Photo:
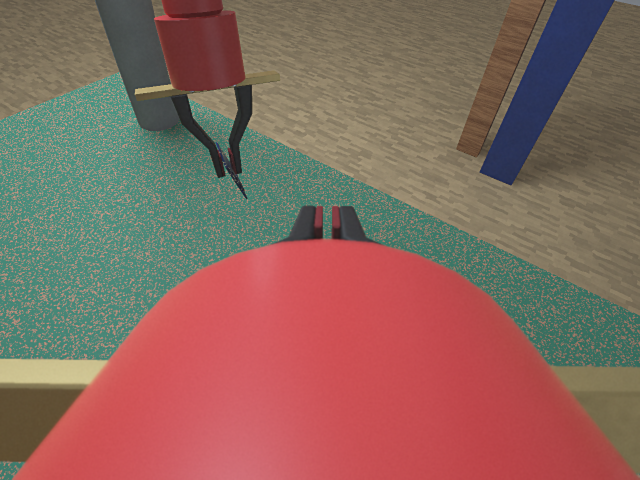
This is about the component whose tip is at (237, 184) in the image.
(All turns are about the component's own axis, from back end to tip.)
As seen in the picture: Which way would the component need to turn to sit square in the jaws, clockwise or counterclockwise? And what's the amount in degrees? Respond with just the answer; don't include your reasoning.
20° clockwise
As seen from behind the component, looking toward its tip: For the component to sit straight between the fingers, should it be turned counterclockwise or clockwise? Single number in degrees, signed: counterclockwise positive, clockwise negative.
20
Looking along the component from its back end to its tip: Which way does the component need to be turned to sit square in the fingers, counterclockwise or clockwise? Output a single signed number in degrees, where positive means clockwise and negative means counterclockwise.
-20
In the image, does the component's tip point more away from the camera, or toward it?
toward
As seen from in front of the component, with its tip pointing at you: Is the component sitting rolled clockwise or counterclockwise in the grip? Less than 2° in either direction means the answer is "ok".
counterclockwise
